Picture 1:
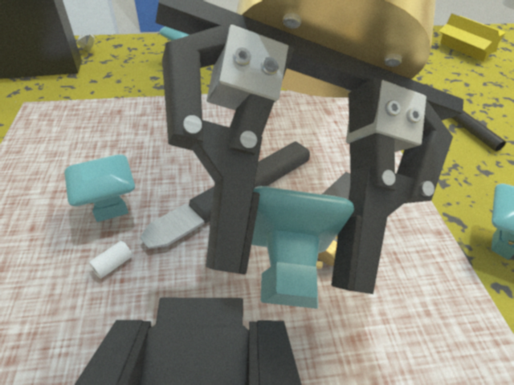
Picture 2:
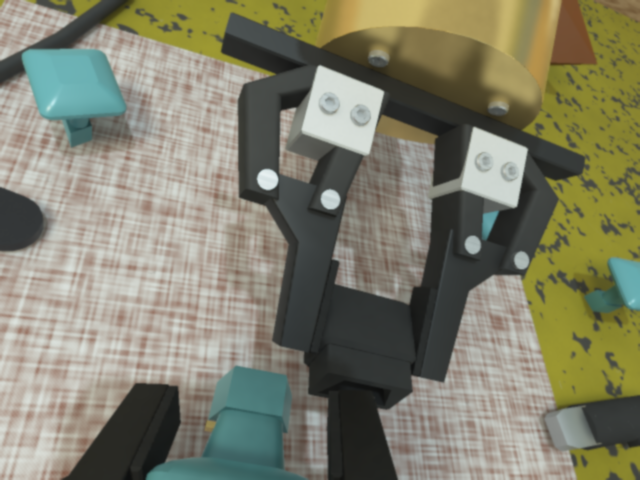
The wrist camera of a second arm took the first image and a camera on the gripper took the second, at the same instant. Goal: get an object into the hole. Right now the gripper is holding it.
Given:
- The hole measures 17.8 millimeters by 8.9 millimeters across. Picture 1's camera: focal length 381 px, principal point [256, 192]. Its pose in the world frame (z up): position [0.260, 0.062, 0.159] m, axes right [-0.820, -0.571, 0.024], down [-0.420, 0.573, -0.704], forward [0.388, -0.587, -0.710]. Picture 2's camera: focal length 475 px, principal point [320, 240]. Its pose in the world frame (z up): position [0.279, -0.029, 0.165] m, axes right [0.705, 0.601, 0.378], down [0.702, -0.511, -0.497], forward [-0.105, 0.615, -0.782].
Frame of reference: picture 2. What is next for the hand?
Swing the object's back end 3° right, pivoting on its tip. Twist it 8° clockwise, as seen from its back end. Shift the object 23.0 mm right and 8.8 mm to the far side. Then push it straight in.
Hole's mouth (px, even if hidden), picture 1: [203, 306]
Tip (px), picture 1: [293, 300]
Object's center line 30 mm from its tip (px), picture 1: [292, 210]
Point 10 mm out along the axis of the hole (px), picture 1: [205, 272]
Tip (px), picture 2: [258, 378]
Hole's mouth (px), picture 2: [359, 392]
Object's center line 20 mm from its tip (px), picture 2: [240, 476]
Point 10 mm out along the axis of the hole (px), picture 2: [361, 436]
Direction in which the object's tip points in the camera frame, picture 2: [0.08, -0.73, 0.68]
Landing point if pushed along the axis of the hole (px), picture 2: [259, 371]
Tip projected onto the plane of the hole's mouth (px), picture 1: [293, 306]
